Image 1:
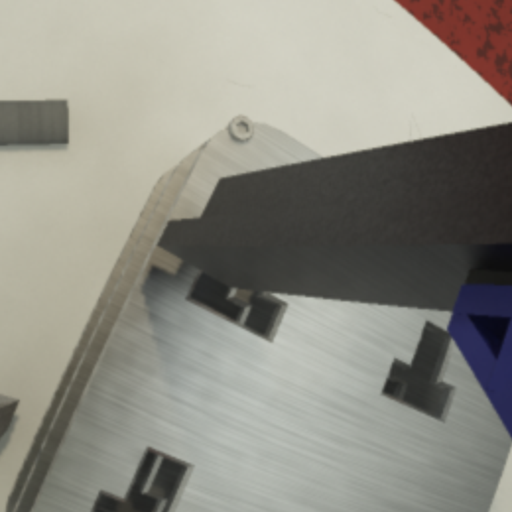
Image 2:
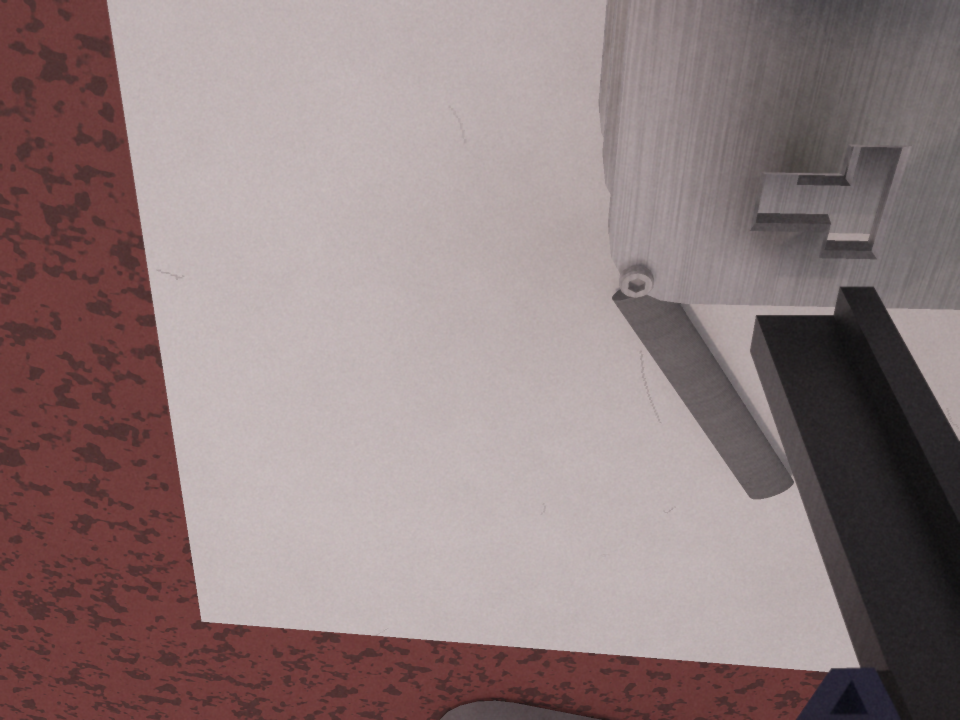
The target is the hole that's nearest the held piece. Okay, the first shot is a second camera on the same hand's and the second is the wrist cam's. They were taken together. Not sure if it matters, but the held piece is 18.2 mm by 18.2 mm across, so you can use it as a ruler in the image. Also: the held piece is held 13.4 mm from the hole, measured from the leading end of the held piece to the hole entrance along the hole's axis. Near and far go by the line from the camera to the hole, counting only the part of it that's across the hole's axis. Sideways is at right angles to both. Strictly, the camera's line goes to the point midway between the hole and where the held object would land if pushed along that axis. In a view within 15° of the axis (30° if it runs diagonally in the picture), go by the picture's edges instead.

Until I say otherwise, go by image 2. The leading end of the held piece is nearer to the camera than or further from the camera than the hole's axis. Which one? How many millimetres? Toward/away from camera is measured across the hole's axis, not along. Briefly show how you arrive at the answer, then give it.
Image 2: tip at [806, 330], hole at [824, 203]
Image 1: tip at [212, 226], hole at [249, 276]
Let g be the gap along the axis, d the offset away from image 2's camera, and s the offset to the right in image 2
s ≈ -8.4 mm
In image 2 it looks 19.0 mm out along the axis: 0.61 g + 0.79 d + 0.03 s = 19.0
In image 1 it looks -6.0 mm out along the axis: 0.39 g - 0.91 d - 0.17 s = -6.0
Solving: g = 13.5 mm, d = 13.9 mm
Answer: 13.9 mm further
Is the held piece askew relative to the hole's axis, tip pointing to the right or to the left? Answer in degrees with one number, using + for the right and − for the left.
-5
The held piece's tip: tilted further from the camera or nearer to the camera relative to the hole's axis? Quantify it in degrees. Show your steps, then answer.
If it were straight, the held piece would be seen about 43° from end-on
It's seen about 37° from end-on
Its back end leans 43 - 37 = 6° nearer to the camera, so its tip points further from the camera
Answer: 6 deg further
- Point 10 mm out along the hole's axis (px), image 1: [268, 273]
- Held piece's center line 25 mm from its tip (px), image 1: [277, 223]
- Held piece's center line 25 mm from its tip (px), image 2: [846, 423]
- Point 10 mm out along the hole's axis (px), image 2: [836, 240]
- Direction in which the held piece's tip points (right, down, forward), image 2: [0.00, -0.58, 0.82]
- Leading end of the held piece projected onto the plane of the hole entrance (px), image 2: [792, 279]
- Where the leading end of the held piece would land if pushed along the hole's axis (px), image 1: [192, 234]
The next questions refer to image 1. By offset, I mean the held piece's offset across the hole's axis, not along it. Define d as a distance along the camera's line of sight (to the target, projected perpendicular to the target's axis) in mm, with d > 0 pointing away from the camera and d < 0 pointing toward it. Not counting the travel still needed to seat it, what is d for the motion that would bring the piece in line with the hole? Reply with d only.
10.9
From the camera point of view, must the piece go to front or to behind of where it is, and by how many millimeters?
To behind, 10.9 mm
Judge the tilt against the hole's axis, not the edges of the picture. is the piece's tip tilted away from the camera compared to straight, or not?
no
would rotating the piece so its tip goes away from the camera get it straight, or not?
yes
